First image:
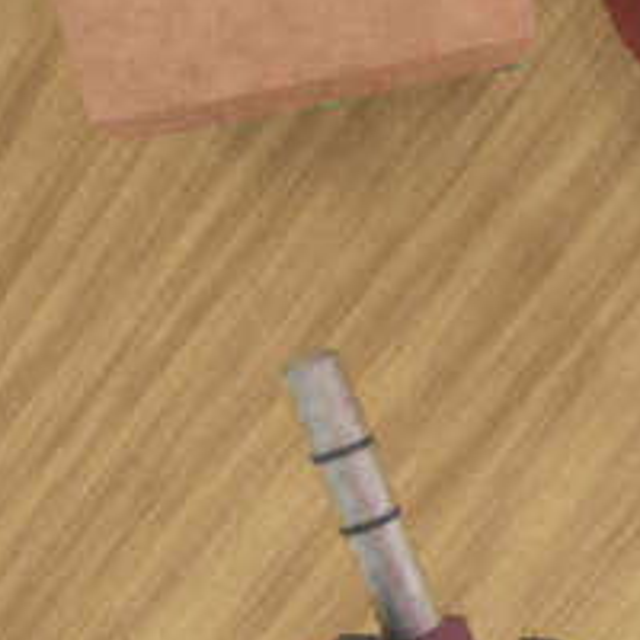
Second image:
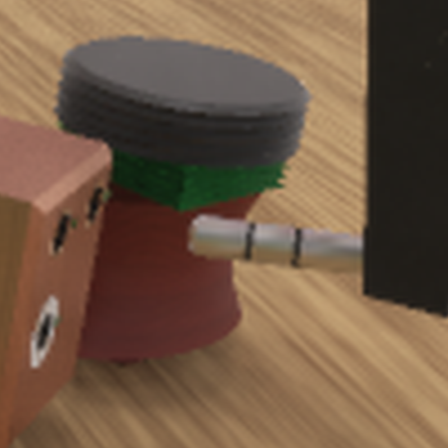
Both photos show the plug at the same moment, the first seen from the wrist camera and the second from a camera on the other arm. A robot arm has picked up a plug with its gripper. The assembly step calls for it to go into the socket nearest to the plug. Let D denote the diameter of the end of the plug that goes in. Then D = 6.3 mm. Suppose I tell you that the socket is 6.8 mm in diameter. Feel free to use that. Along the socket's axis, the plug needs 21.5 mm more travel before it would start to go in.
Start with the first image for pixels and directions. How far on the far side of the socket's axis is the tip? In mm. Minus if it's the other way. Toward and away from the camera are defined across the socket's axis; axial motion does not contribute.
-5.6
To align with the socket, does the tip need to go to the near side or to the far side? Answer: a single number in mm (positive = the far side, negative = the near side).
5.6
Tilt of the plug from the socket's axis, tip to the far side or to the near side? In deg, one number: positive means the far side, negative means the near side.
6.7
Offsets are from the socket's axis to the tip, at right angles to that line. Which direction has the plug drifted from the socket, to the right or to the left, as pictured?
It has drifted to the left.
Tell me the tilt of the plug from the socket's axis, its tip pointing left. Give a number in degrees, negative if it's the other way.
7.1
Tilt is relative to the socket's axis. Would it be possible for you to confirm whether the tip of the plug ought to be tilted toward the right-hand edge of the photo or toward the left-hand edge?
It ought to be tilted toward the right-hand edge.
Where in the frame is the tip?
(305, 354)
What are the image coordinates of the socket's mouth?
(255, 116)
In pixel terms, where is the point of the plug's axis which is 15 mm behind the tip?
(362, 500)
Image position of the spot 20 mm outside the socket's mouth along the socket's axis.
(309, 328)
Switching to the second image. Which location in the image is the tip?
(191, 234)
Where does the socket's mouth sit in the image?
(61, 233)
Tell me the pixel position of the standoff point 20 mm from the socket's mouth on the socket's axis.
(176, 264)
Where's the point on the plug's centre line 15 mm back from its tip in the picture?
(284, 246)
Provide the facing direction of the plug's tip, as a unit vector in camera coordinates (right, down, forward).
[-0.98, -0.14, 0.16]
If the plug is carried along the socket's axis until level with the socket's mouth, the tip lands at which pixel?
(66, 200)
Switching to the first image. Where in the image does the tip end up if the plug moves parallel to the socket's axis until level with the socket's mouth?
(244, 118)
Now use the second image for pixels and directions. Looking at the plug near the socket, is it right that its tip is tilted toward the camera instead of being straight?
Yes
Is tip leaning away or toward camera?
toward
